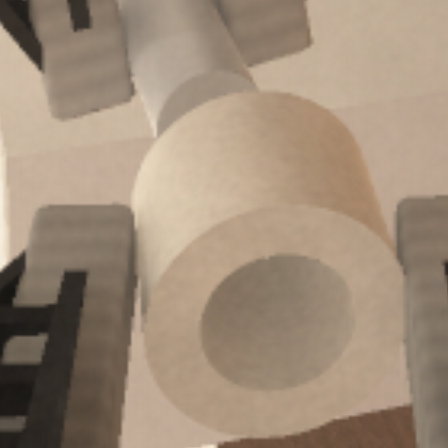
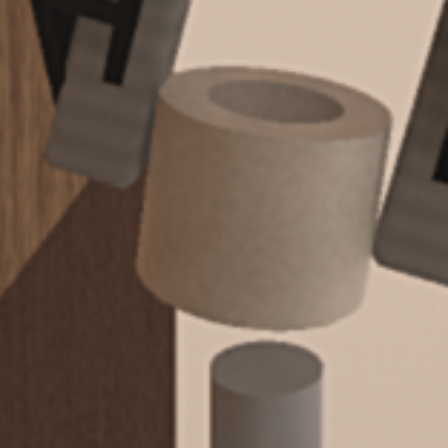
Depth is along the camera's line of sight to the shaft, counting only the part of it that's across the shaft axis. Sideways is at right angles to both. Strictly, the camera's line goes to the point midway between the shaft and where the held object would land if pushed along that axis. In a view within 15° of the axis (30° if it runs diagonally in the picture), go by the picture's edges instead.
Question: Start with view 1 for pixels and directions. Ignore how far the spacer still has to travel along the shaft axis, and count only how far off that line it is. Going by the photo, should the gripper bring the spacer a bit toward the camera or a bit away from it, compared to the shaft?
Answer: A bit toward the camera, 3.5 mm.

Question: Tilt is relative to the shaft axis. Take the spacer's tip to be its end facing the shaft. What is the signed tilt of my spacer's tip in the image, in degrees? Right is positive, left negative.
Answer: 7°

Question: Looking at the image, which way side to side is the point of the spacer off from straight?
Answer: Right
